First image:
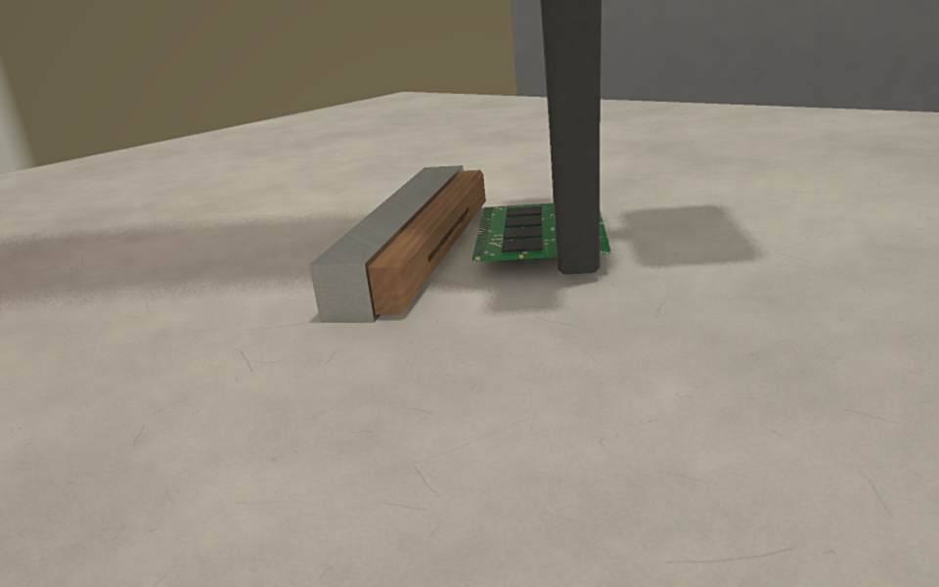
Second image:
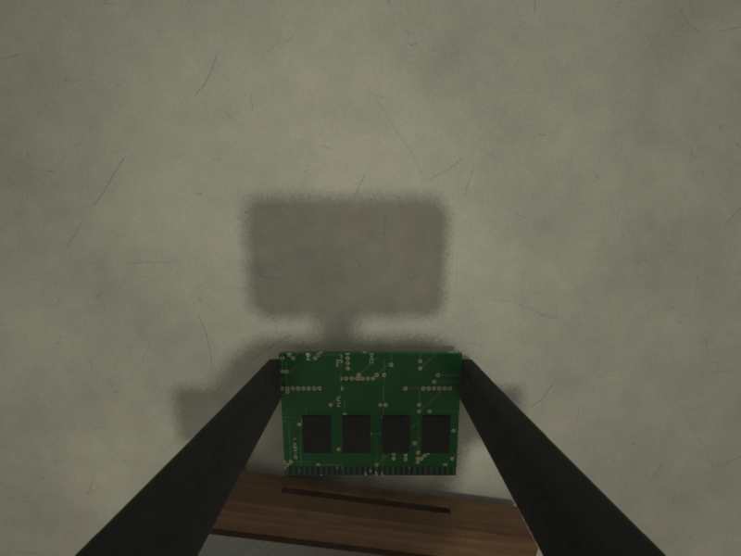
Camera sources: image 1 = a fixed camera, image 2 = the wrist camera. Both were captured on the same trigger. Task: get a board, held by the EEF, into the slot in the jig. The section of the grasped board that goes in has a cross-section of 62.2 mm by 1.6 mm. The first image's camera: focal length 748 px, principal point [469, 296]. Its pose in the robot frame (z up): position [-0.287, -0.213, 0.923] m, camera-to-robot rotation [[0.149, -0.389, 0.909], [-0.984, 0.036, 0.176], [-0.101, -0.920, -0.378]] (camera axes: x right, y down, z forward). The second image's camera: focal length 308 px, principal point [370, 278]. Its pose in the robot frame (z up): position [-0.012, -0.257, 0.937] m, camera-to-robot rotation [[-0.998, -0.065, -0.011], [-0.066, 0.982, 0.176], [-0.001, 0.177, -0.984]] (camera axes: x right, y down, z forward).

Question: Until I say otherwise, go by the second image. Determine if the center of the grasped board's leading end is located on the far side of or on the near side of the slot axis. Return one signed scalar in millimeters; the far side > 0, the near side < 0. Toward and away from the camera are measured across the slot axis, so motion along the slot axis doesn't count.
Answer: 0.0
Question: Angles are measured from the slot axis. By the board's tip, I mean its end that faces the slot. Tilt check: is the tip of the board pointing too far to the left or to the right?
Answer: right
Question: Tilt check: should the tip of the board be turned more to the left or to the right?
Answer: left
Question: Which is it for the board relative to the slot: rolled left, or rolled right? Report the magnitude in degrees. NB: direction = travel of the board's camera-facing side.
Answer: 0°
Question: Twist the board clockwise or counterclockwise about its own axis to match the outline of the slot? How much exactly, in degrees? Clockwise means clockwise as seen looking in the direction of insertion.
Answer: 0°
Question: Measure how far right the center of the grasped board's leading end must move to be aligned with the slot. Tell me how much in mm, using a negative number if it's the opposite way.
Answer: 0.1
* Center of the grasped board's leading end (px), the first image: [478, 231]
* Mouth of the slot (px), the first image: [451, 232]
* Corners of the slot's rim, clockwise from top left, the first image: [469, 206], [469, 212], [429, 263], [428, 257]
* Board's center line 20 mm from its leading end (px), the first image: [531, 228]
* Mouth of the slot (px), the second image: [366, 499]
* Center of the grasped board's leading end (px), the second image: [370, 474]
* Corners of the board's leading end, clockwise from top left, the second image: [289, 472], [451, 472], [453, 475], [287, 475]
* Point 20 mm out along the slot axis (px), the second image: [374, 452]
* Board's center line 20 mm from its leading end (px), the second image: [370, 424]
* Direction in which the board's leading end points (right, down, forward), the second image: [0.00, 0.99, 0.16]
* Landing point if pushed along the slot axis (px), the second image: [366, 499]
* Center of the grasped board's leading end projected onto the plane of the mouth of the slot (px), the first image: [451, 232]
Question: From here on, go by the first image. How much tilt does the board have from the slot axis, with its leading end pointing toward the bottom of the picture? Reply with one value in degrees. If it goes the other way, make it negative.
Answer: 2
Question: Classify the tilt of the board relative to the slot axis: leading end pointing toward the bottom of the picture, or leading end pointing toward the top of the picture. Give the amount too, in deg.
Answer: Down, 2°
